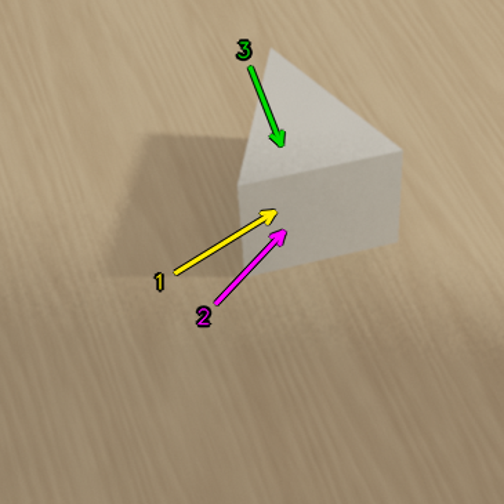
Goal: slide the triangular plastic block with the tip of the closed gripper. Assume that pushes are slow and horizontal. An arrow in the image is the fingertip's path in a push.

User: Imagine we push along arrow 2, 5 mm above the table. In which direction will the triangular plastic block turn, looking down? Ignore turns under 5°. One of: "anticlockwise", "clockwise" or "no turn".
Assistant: no turn
